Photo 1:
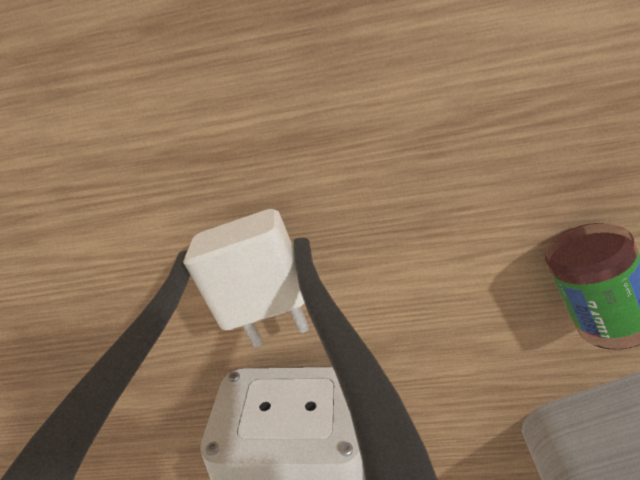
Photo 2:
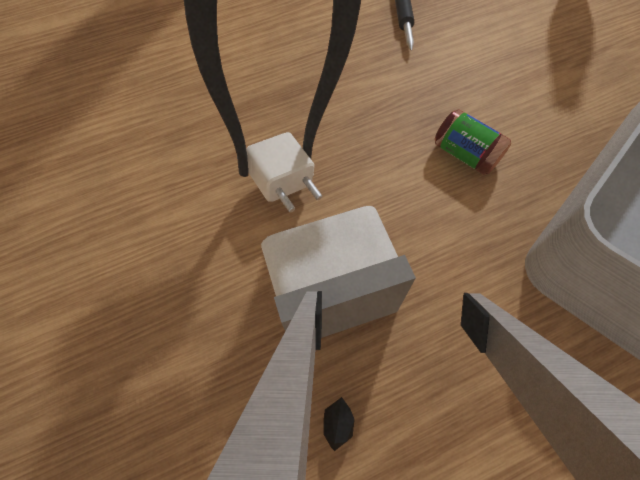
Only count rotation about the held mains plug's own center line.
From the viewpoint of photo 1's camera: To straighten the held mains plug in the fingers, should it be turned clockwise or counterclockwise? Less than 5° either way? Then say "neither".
neither

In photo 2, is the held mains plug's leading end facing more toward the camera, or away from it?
toward
